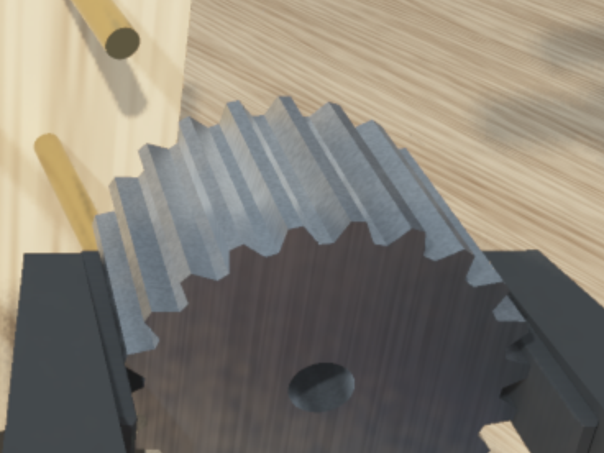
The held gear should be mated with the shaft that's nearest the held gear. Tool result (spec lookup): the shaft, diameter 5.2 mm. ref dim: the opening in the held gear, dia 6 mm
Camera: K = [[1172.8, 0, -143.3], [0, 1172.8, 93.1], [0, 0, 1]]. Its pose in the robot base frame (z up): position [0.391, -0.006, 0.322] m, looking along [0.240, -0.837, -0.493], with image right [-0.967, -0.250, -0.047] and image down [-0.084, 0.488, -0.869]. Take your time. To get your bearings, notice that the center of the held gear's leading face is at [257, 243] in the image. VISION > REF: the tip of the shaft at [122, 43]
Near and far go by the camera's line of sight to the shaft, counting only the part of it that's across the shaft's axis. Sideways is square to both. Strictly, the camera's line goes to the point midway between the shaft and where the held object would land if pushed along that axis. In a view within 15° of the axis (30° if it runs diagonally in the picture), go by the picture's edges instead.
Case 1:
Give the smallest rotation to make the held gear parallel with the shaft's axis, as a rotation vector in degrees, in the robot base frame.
[-2, -1, 10]
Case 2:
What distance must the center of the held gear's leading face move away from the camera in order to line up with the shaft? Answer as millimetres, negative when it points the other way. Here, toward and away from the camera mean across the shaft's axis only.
-2.2
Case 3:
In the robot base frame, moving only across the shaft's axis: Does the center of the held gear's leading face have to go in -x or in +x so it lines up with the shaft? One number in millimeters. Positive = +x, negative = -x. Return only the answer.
0.6
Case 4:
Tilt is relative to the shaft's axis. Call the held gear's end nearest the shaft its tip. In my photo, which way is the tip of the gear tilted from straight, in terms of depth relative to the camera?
Away from the camera
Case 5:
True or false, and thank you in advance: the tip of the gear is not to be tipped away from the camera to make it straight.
True
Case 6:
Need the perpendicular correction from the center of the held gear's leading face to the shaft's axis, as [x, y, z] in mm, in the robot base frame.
[0.6, 0.2, 2.2]
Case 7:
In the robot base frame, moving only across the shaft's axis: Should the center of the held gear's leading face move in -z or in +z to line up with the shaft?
+z
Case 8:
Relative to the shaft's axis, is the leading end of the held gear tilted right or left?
right
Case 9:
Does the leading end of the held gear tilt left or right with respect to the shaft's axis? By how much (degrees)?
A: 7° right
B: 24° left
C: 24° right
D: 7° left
A
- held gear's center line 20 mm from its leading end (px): [310, 363]
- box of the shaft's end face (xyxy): [105, 27, 140, 59]
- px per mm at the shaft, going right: 7.1
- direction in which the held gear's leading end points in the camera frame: [0.05, -0.46, 0.89]
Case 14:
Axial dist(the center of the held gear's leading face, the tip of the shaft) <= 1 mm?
no
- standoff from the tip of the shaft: 45.2 mm
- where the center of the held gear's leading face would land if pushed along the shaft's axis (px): [125, 57]
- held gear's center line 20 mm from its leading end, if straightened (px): [345, 367]
